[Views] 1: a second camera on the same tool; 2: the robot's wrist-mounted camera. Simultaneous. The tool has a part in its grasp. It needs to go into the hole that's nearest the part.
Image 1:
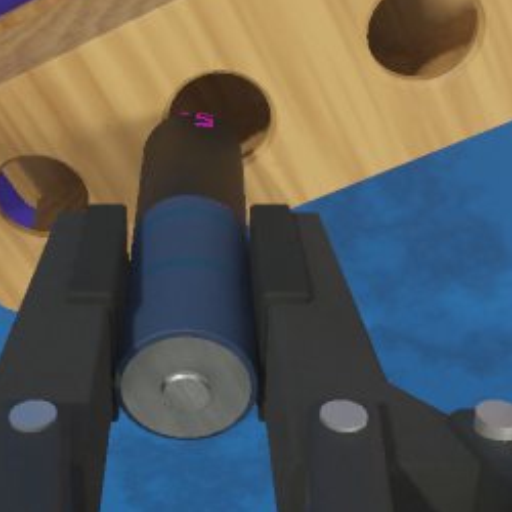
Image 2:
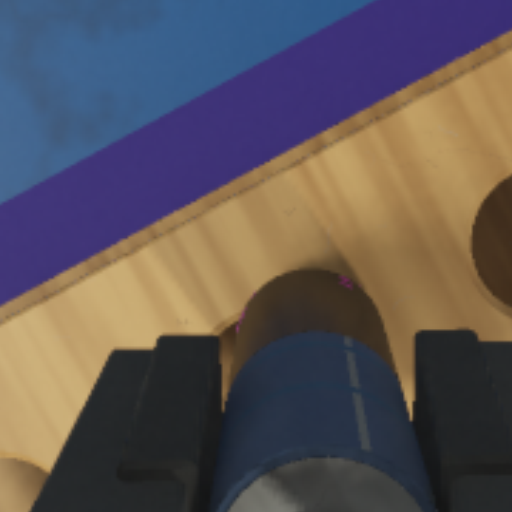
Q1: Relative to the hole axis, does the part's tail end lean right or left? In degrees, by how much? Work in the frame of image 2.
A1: 1 degree left
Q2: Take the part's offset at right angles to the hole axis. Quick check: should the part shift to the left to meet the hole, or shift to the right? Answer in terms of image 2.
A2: It should shift to the left.
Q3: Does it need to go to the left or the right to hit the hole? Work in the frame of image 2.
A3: left
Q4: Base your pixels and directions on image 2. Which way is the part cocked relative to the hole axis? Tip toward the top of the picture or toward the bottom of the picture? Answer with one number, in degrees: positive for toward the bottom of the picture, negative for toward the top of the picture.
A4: -4
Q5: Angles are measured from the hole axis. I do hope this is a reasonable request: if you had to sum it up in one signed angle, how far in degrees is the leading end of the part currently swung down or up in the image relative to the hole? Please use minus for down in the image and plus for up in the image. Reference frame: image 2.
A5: +4°
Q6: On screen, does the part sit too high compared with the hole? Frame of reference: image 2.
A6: Yes
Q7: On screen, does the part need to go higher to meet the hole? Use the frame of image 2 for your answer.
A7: No
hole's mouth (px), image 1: [219, 122]
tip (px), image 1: [192, 157]
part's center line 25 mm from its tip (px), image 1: [190, 226]
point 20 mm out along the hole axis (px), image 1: [219, 181]
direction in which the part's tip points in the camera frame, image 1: [0.02, -0.52, 0.85]
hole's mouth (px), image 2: [272, 388]
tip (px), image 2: [310, 341]
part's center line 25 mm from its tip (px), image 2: [314, 402]
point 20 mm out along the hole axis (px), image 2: [271, 428]
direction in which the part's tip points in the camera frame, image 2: [-0.02, -0.23, 0.97]
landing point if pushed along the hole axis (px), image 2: [310, 338]
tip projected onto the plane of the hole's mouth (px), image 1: [192, 152]
